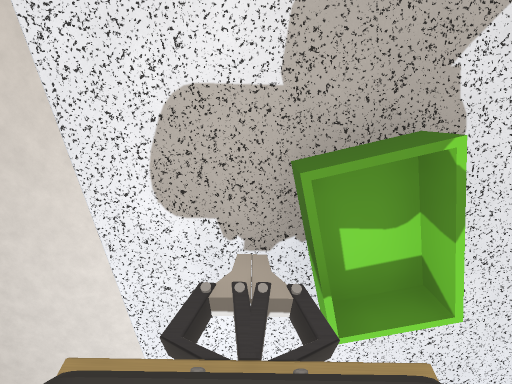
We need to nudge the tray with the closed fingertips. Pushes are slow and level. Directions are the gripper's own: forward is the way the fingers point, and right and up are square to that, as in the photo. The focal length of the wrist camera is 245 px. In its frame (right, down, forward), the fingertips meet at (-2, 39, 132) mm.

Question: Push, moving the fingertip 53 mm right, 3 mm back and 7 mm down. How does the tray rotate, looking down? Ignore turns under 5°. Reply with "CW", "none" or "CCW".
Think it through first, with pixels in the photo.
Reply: The push goes from (251, 264) to (347, 278).
In the photo, it goes mostly right.
The center of mass is at (372, 237).
The push's line passes below the center of mass.
Pushing right, below the center of mass, turns it counterclockwise.
Answer: CCW
